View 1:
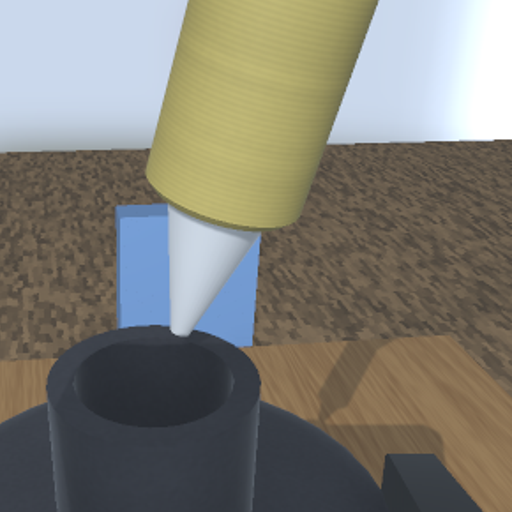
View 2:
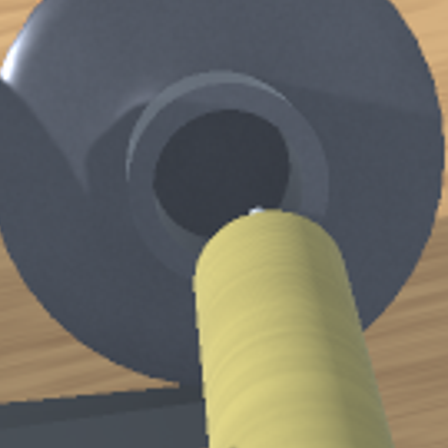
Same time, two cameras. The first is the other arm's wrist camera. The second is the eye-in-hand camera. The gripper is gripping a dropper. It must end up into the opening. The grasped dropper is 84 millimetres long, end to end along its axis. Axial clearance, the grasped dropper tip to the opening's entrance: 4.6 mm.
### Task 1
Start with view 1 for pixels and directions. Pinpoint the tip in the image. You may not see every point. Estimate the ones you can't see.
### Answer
[180, 330]
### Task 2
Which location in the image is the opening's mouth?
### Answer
[153, 378]
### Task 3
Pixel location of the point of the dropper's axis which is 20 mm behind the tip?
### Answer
[229, 170]
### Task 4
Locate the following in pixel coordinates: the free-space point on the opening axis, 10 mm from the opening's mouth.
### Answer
[153, 302]
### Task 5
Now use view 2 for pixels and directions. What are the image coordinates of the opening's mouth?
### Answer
[228, 187]
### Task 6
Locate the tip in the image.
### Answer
[258, 217]
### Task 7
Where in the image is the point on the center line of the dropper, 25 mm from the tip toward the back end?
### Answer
[275, 311]
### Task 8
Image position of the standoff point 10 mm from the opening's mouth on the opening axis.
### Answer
[234, 199]
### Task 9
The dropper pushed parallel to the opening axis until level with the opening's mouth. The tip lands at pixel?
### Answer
[255, 211]
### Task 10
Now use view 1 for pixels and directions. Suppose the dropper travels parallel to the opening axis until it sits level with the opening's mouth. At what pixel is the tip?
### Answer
[179, 364]
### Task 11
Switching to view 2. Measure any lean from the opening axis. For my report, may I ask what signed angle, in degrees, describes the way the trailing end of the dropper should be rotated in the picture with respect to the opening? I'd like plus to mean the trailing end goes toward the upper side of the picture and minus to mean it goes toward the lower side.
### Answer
+14.1°
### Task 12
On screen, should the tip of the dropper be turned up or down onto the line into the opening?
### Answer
down
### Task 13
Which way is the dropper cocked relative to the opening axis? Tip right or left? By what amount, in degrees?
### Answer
0.4° right
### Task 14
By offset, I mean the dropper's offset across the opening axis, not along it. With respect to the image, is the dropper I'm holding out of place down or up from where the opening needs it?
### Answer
down
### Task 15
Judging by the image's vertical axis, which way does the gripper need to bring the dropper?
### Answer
Up
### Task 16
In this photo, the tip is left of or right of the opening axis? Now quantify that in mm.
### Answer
3.2 mm right
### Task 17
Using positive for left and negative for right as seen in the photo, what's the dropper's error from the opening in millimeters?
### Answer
-3.2 mm
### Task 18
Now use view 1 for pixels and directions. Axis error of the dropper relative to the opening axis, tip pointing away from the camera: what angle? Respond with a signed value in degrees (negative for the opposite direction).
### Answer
1.1
